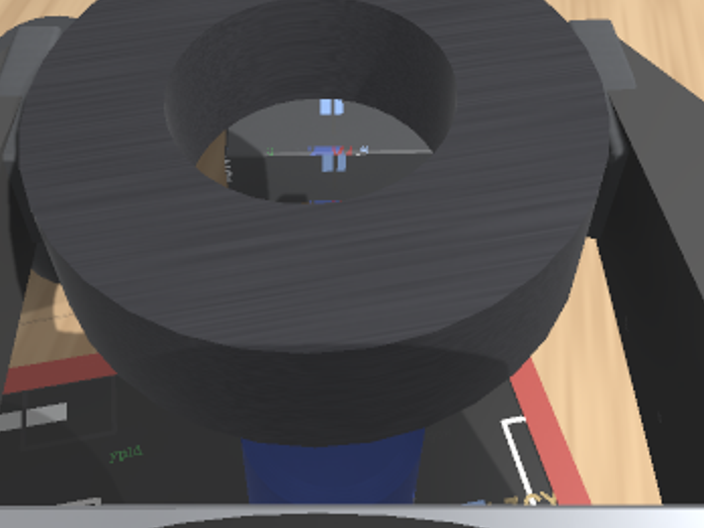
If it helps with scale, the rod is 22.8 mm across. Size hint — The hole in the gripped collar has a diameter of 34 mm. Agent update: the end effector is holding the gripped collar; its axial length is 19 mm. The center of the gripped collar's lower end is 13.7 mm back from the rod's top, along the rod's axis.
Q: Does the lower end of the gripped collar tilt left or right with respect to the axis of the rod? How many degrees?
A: Right, 2°
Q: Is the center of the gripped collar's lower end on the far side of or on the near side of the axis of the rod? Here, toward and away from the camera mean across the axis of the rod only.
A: Far side
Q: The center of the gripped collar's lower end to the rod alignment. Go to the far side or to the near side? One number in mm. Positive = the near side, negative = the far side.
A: 22.4
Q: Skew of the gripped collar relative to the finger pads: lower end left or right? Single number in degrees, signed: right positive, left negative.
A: 2
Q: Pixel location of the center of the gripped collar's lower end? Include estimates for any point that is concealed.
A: (315, 191)
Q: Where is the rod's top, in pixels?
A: (331, 407)
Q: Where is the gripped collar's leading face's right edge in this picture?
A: (575, 187)
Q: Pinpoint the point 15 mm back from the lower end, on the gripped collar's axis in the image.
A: (311, 110)
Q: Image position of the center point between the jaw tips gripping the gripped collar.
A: (312, 66)
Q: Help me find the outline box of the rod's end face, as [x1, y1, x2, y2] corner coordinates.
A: [254, 337, 408, 487]
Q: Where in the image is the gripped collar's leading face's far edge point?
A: (317, 25)
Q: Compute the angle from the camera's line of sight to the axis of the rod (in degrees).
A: 27°
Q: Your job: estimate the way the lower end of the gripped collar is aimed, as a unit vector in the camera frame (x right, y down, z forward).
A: [0.05, 0.75, 0.66]
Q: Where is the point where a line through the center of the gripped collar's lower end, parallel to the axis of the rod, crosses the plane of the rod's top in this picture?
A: (316, 253)
